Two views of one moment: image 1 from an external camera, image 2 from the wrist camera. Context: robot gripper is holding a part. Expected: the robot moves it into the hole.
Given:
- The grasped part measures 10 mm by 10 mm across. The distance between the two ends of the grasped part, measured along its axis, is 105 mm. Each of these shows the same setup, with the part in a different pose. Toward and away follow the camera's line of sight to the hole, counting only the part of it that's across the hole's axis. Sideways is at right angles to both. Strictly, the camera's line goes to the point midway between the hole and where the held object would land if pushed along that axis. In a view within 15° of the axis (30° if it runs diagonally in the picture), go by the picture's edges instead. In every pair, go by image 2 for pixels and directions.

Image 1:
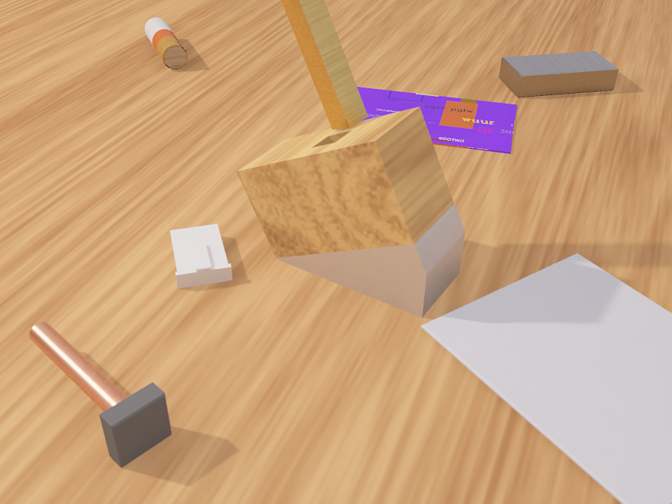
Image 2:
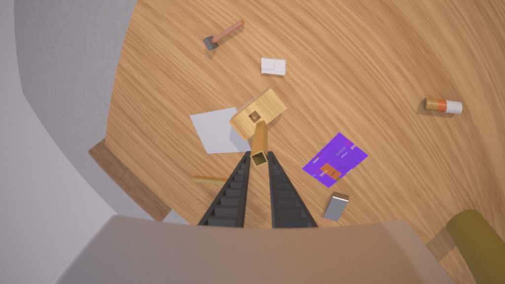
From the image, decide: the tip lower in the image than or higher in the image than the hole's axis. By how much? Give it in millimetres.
9.8 mm lower

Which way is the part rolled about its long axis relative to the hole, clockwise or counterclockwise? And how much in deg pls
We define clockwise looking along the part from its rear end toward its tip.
13° clockwise

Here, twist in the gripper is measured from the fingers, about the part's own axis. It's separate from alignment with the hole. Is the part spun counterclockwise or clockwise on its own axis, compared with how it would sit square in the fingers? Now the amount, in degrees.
26° counterclockwise

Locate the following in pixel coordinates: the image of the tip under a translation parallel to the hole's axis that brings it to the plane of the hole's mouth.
[262, 125]

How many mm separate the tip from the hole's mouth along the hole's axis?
0.8 mm

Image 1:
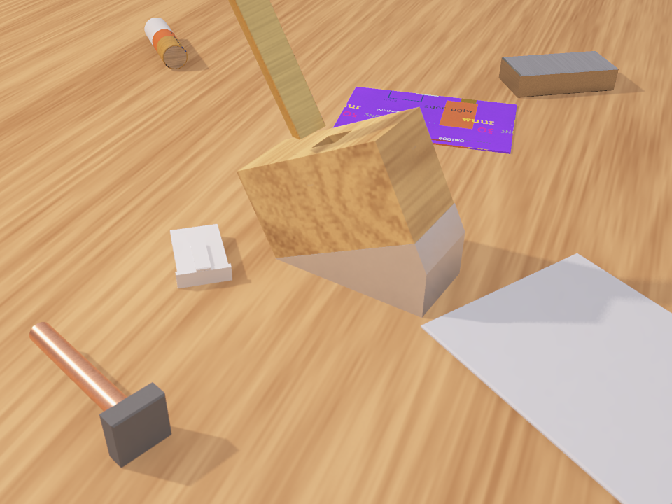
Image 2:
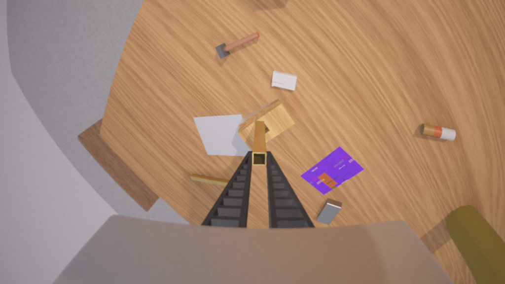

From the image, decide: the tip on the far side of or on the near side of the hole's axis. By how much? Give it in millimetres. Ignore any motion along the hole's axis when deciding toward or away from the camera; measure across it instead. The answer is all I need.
8.2 mm to the near side

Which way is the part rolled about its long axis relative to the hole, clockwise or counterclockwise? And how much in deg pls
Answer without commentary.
36° clockwise

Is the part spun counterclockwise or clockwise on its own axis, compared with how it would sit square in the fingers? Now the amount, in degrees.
0°

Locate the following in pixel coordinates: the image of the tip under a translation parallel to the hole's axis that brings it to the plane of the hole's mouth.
[259, 123]

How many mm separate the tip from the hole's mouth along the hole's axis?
6.7 mm

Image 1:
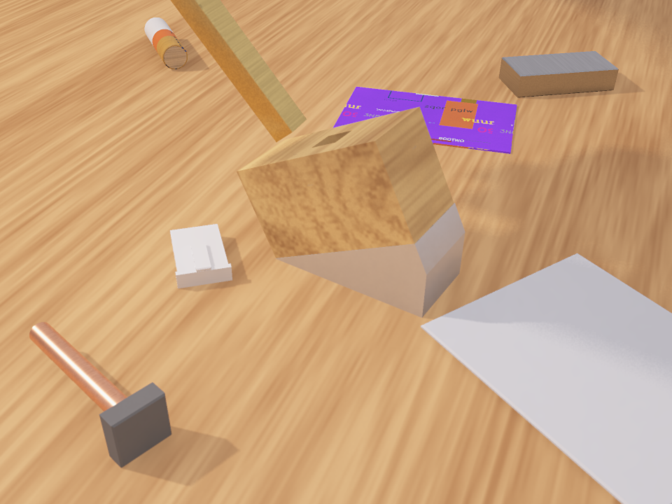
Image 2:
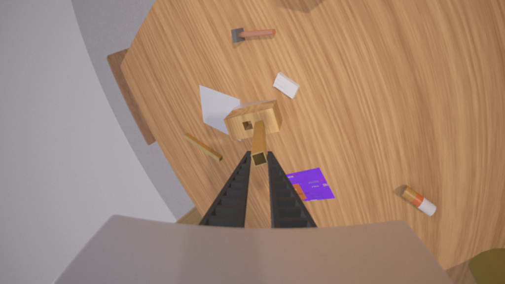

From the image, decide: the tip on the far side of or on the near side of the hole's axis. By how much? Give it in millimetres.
11.0 mm to the near side

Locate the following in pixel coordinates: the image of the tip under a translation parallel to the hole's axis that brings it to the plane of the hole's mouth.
[260, 123]

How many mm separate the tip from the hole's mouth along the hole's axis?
6.0 mm

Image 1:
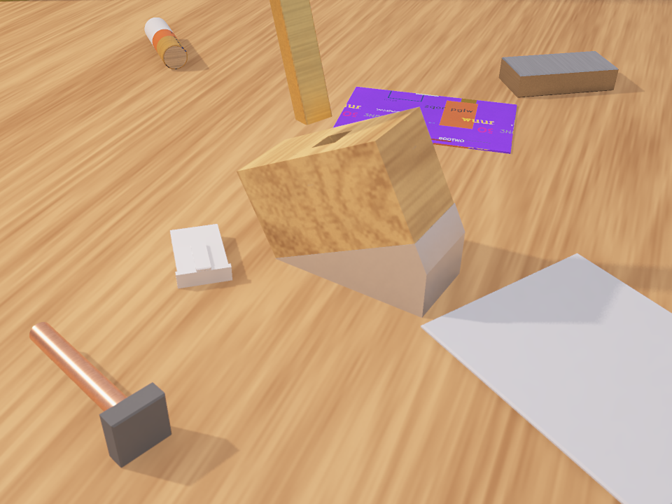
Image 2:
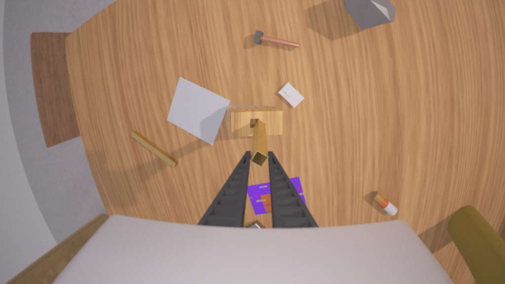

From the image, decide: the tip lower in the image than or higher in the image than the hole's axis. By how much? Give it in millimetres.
0.6 mm lower

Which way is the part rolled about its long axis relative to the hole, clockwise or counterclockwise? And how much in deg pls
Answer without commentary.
30° clockwise

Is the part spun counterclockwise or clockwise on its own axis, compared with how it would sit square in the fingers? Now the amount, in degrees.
30° clockwise

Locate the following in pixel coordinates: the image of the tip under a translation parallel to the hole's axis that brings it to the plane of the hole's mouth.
[258, 123]

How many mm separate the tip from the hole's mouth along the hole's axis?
8.5 mm
